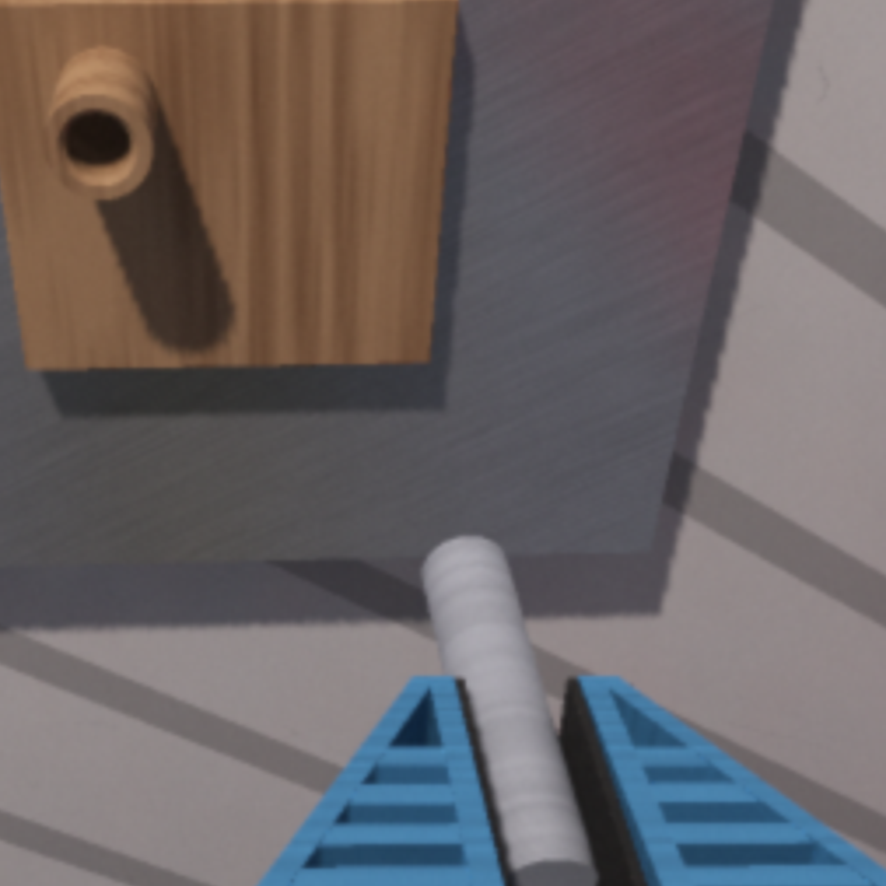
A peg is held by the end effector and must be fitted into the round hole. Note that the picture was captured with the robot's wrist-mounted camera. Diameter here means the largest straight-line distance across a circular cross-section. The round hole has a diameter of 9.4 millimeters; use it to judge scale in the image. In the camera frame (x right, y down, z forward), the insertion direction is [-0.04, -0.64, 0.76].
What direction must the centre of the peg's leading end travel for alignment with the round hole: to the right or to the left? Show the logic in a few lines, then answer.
Leading end at (464, 569), round hole at (97, 148)
Gap along the axis ≈ 89.0 mm
Pushed straight in, it lands at (379, 180)
Its miss has a component of 280.5 px to the right
Scale that way ≈ 7.0 px/mm
Offset = 280.5 / 7.0 = 40.1 mm
Final answer: left

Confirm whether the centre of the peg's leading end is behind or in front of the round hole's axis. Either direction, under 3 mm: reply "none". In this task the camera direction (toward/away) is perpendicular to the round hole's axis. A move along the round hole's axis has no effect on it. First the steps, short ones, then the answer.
Leading end at (464, 569), round hole at (97, 148)
Gap along the axis ≈ 89.0 mm
Pushed straight in, it lands at (379, 180)
Its miss has a component of 38.0 px away from the viewer
Scale that way ≈ 6.78 px/mm
Offset = 38.0 / 6.78 = 5.6 mm
Final answer: behind

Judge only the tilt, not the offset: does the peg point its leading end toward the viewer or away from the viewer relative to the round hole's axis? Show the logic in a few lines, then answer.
Leading end at (464, 569)
30 mm back along its center line: (528, 822)
If it were straight, that would be at (518, 815)
The difference has a component of 8.4 px away from the viewer
At about 8.59 px/mm, that's 8.4 / 8.59 = 1.0 mm
Its rear end leans asin(1.0 / 30) = 2° that way, so its leading end points toward the viewer
Final answer: toward

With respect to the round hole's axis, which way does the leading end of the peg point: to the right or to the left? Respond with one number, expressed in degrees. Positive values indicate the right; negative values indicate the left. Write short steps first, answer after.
Leading end at (464, 569)
30 mm back along its center line: (528, 822)
If it were straight, that would be at (518, 815)
The difference has a component of 12.0 px to the right
At about 12.86 px/mm, that's 12.0 / 12.86 = 0.9 mm
Its rear end leans asin(0.9 / 30) = 2° that way, so its leading end points to the left
Final answer: -2

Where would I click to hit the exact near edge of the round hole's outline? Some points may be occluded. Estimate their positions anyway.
(94, 115)

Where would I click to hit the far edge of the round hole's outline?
(101, 180)

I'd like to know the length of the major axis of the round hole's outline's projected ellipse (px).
69 px

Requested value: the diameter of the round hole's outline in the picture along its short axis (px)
63 px

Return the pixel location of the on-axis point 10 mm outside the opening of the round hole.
(92, 177)

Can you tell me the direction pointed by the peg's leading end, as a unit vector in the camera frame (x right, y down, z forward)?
[-0.07, -0.67, 0.74]
